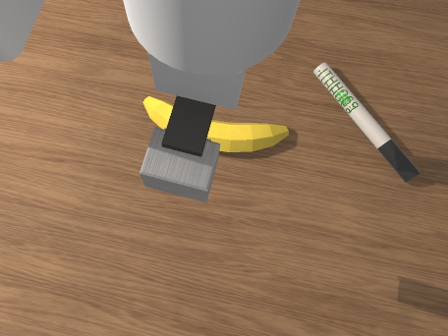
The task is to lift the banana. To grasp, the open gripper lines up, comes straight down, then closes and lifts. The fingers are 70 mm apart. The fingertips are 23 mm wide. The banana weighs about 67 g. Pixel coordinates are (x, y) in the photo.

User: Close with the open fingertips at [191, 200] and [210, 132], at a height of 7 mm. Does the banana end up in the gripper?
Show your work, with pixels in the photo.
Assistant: Way in: a finger hits the banana at [211, 124].
Answer: No
